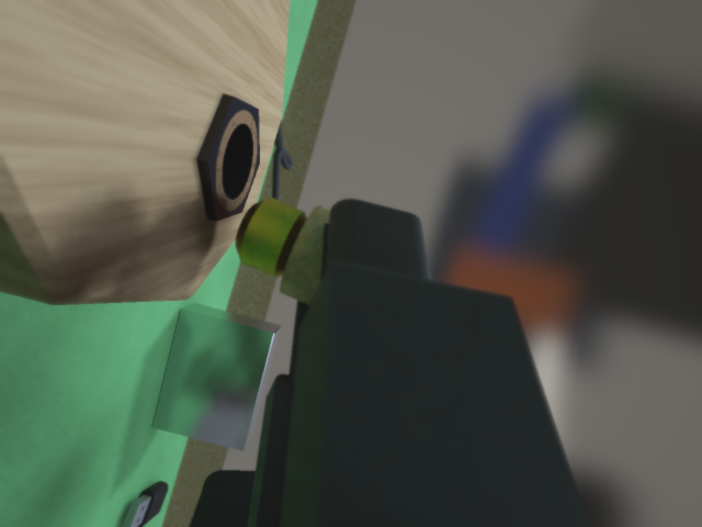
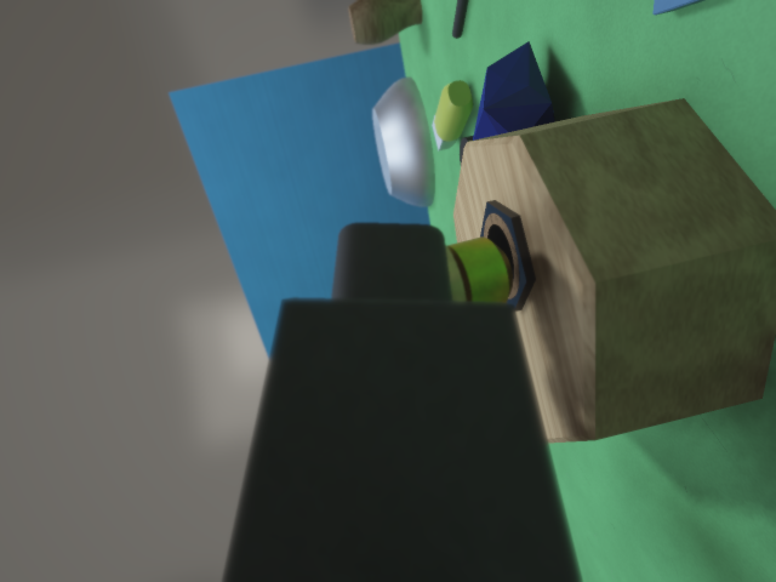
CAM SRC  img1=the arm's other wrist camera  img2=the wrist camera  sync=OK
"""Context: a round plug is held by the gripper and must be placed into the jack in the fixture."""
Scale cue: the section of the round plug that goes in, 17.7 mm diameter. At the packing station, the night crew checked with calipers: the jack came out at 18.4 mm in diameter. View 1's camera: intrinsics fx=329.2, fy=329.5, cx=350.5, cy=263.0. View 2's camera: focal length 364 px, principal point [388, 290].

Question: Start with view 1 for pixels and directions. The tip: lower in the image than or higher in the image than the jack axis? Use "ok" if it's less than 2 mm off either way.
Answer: lower
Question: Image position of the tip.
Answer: [248, 226]
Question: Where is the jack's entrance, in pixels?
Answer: [238, 162]
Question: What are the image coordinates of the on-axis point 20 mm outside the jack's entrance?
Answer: [317, 184]
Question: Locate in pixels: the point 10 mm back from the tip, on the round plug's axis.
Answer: [285, 242]
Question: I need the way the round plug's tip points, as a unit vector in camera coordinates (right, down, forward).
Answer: [-0.92, -0.40, -0.02]
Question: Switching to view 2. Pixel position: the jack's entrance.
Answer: [499, 256]
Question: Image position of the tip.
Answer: [498, 270]
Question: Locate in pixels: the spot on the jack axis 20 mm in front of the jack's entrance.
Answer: [430, 273]
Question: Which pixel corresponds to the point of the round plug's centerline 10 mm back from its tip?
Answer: [459, 281]
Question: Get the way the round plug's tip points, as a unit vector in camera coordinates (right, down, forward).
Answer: [0.95, -0.26, 0.17]
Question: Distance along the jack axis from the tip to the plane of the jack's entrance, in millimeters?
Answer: 6.1 mm
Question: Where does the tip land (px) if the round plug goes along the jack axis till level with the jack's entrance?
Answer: [523, 265]
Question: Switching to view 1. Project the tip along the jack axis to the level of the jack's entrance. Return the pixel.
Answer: [224, 220]
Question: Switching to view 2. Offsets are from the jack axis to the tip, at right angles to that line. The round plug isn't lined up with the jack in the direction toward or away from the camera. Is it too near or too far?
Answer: Too near
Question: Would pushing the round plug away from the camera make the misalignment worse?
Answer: No
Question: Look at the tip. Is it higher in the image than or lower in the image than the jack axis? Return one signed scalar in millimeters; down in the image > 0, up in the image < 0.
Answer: 3.4
